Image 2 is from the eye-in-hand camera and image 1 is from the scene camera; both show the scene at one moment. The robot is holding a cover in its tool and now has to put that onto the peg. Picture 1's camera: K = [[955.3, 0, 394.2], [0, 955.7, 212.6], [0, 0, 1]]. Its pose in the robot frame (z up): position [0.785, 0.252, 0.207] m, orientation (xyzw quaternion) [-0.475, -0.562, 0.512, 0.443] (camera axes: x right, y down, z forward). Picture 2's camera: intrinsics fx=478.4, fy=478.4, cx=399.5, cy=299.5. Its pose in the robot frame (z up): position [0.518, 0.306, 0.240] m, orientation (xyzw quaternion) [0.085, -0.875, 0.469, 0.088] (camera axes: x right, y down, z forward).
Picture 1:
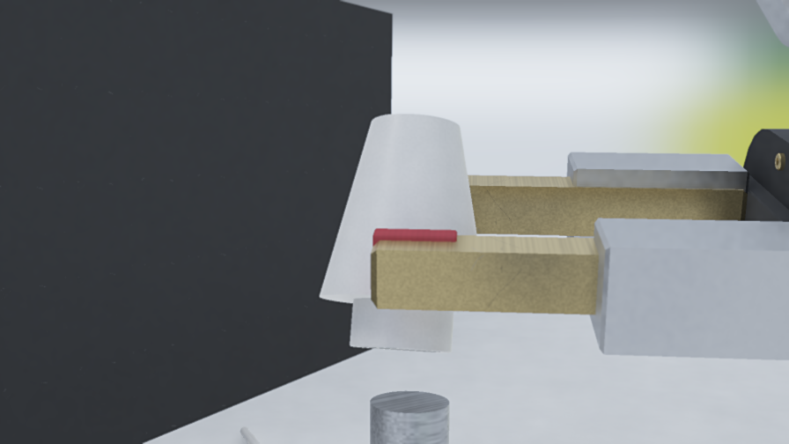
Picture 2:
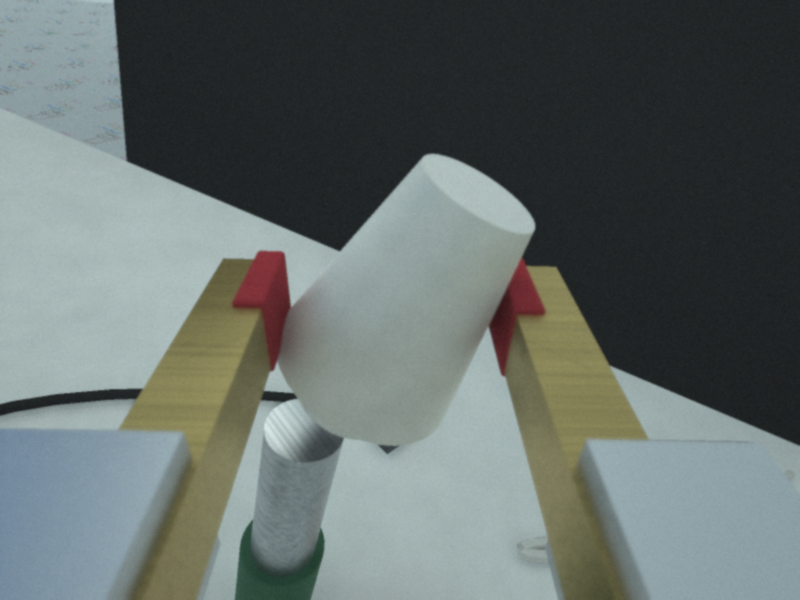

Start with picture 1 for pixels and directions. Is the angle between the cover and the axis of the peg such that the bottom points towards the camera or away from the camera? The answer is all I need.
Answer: Towards

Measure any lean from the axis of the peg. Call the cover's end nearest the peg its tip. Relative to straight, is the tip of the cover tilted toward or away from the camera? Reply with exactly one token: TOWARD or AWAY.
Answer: TOWARD

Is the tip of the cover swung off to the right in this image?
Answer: No.
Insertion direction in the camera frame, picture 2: [-0.23, 0.81, 0.55]
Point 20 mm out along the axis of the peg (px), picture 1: (410, 331)
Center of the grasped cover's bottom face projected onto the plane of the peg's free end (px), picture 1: (400, 392)
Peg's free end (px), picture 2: (305, 428)

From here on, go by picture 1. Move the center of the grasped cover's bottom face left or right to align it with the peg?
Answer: Right
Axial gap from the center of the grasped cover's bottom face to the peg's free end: 13 mm
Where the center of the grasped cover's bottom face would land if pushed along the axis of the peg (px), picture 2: (338, 424)

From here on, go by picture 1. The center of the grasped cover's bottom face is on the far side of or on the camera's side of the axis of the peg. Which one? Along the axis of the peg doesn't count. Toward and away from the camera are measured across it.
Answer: Far side

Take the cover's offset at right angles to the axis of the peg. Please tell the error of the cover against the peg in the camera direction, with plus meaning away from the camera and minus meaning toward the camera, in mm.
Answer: +9 mm
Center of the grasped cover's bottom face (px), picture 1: (400, 349)
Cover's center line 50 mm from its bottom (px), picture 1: (412, 179)
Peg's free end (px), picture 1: (409, 401)
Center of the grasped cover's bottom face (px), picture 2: (346, 393)
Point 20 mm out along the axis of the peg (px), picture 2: (315, 377)

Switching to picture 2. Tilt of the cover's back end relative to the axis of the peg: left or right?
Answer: Right

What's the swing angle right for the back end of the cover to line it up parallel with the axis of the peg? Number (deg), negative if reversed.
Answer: -14
